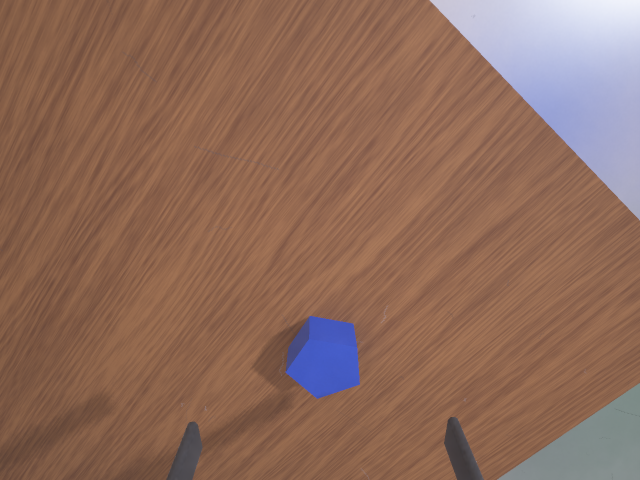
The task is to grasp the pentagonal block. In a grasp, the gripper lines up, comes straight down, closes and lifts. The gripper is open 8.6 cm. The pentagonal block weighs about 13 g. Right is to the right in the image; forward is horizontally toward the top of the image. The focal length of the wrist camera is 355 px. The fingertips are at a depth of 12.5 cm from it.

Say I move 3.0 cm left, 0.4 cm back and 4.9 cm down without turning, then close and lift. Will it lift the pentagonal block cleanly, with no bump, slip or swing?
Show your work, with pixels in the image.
Open fingertips: (170, 350) and (348, 347)
Their height above the table: 0.5 cm
Way in: a finger hits the pentagonal block at (353, 375).
Answer: No

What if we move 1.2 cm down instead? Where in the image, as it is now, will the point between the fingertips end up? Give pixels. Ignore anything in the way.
(322, 404)

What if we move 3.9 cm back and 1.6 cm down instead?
(322, 462)

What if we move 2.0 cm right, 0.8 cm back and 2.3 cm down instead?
(369, 397)

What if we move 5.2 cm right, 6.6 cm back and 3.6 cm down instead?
(422, 461)

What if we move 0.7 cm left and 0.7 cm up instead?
(301, 451)

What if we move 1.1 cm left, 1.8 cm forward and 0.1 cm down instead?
(290, 390)

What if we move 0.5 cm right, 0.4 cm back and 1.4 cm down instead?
(335, 406)

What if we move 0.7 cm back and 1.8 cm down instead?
(322, 405)
